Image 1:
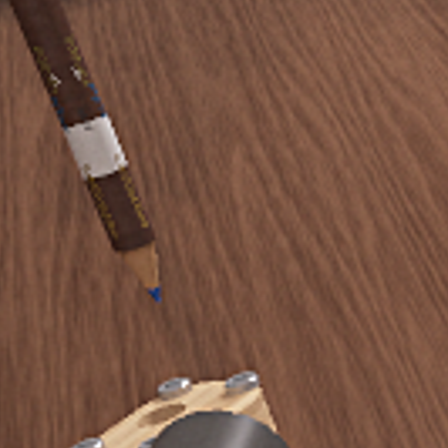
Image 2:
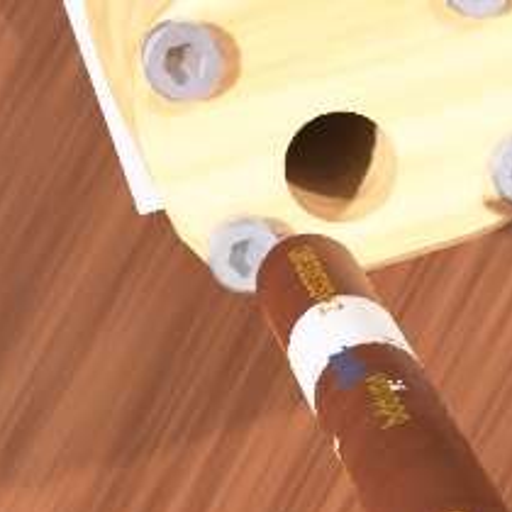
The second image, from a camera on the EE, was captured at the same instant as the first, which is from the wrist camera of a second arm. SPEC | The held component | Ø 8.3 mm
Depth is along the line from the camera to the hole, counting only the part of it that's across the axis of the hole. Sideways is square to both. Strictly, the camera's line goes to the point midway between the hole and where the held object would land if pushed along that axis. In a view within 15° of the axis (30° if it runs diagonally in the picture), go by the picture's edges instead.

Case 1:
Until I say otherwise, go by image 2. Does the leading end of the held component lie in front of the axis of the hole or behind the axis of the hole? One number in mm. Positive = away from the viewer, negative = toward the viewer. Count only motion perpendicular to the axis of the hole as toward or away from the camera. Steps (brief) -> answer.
Image 2: leading end at [283, 237], hole at [341, 167]
Image 1: leading end at [158, 301], hole at [161, 415]
Let g be the gap along the axis, d the offset away from image 2's camera, and s the offset to the right in image 2
s ≈ -7.3 mm
In image 2 it looks 2.2 mm out along the axis: 0.33 g + 0.94 d + 0.04 s = 2.2
In image 1 it looks 20.5 mm out along the axis: 0.96 g + 0.16 d - 0.24 s = 20.5
Solving: g = 20.3 mm, d = -4.5 mm
=> -4.5
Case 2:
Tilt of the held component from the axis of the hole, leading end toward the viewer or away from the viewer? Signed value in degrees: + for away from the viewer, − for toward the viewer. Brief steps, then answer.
Leading end at [283, 237]
50 mm back along its center line: [412, 469]
If it were straight, that would be at [412, 469]
The difference has a component of 0.0 px toward the viewer
At about 13.73 px/mm, that's 0.0 / 13.73 = 0.0 mm
Its back end leans asin(0.0 / 50) = 0° that way
=> 0
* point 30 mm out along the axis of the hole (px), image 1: [100, 273]
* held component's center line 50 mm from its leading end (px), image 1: [54, 48]
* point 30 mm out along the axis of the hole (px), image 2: [412, 277]
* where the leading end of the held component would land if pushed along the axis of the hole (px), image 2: [242, 164]
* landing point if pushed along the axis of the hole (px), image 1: [197, 395]
